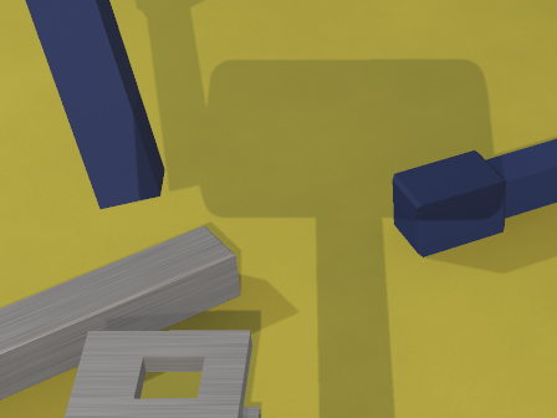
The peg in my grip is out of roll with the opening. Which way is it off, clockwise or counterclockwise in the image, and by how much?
Counterclockwise, by 6°.

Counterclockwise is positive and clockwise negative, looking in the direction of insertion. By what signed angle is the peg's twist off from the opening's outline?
+6°

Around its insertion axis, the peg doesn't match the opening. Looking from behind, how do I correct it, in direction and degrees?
Clockwise by 6°

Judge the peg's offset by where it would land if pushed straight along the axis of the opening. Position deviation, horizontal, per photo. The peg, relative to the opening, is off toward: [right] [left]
Left

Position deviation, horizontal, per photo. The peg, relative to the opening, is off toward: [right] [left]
Left

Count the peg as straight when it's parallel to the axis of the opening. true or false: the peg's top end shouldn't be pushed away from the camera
true

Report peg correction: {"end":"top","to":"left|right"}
{"end":"top","to":"right"}

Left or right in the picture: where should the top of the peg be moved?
Right
